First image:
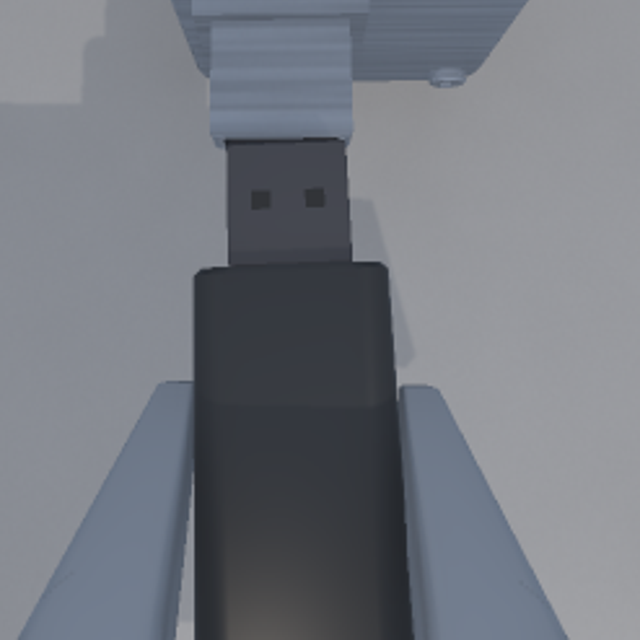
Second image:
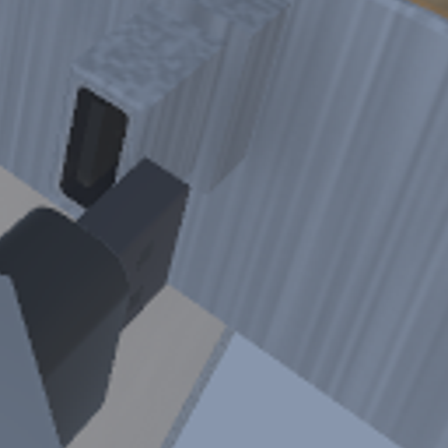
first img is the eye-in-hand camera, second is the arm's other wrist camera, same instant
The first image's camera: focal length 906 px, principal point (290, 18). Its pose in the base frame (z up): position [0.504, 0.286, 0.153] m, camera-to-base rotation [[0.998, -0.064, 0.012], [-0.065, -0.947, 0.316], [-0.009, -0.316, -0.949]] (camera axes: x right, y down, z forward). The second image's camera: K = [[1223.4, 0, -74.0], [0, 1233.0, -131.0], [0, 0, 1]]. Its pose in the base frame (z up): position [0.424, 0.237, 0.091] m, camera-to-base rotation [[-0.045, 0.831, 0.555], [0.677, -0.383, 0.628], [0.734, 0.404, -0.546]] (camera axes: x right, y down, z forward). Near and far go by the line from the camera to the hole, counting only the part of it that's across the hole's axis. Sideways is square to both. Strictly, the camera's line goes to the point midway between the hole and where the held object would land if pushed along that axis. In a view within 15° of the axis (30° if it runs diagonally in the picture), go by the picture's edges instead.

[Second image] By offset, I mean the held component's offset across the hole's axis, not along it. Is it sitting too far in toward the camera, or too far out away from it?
Too far in toward the camera
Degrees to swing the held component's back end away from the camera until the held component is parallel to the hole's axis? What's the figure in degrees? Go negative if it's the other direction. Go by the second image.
-2
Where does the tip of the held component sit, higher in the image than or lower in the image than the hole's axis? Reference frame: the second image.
Lower
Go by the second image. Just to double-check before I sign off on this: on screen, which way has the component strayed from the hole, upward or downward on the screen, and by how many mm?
Downward, 7 mm
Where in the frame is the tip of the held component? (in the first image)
(286, 145)
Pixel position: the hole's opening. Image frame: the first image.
(281, 142)
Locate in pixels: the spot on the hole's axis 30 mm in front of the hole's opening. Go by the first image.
(283, 437)
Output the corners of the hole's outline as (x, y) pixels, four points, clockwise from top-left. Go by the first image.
(222, 138), (340, 137), (338, 146), (226, 147)
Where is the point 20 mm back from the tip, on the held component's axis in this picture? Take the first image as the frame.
(293, 353)
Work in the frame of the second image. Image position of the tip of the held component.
(156, 220)
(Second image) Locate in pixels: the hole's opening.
(92, 154)
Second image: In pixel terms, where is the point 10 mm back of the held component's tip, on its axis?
(85, 291)
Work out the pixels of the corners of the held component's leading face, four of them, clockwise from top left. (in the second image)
(145, 154), (192, 184), (167, 285), (123, 254)
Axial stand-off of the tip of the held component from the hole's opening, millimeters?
2 mm
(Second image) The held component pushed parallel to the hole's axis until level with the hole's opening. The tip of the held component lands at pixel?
(168, 209)
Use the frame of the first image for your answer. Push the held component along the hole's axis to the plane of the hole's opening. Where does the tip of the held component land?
(285, 127)
